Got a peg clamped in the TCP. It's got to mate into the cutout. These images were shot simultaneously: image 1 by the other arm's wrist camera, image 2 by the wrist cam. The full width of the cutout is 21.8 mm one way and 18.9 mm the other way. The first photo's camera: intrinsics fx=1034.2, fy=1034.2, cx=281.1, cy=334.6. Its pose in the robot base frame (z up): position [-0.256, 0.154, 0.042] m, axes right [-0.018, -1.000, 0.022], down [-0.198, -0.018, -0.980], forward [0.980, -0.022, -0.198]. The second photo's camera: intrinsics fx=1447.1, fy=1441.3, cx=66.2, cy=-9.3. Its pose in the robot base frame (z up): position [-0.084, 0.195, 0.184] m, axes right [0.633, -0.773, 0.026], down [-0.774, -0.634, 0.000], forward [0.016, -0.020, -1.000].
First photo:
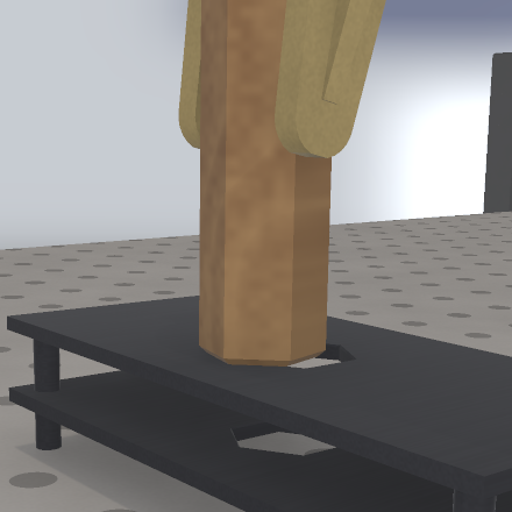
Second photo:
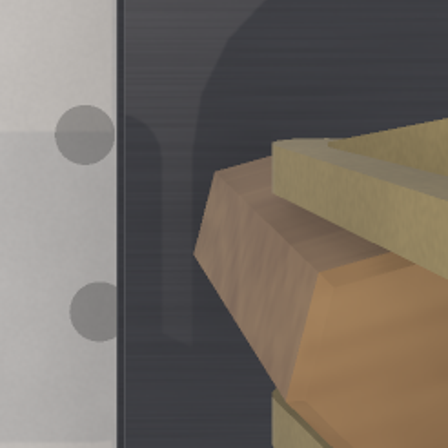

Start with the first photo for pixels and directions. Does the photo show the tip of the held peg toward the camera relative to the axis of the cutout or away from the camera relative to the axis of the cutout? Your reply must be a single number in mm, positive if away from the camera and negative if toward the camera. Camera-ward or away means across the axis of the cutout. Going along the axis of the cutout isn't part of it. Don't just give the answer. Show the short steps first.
The first photo: tip at (261, 354), cutout at (292, 353)
The second photo: tip at (274, 229), cutout at (317, 240)
Let g be the gap along the axis, d the offset away from the first photo's camera, and s the offset to the right in the first photo
s ≈ -5.1 mm
In the first photo it looks -0.4 mm out along the axis: 0.98 g + 0.21 d = -0.4
In the second photo it looks 2.5 mm across the axis (down is positive): -1.0 d - 0.01 s = 2.5
Solving: g = 0.1 mm, d = -2.4 mm
Answer: -2.4

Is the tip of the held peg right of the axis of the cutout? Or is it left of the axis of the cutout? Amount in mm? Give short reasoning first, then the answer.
Tip at (261, 354), cutout at (292, 353)
Gap along the axis ≈ 0.2 mm
Pushed straight in, it lands at (261, 355)
Its miss has a component of 30.5 px left
Scale that way ≈ 5.97 px/mm
Offset = 30.5 / 5.97 = 5.1 mm
Answer: left, 5.1 mm

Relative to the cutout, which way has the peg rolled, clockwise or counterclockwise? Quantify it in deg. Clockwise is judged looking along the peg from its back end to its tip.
counterclockwise, 16 deg
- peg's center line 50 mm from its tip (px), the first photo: (267, 43)
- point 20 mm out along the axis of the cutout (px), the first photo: (295, 234)
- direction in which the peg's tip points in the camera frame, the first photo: [-0.02, 0.98, 0.20]
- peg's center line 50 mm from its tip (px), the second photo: (368, 321)
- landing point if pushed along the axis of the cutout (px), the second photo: (273, 229)
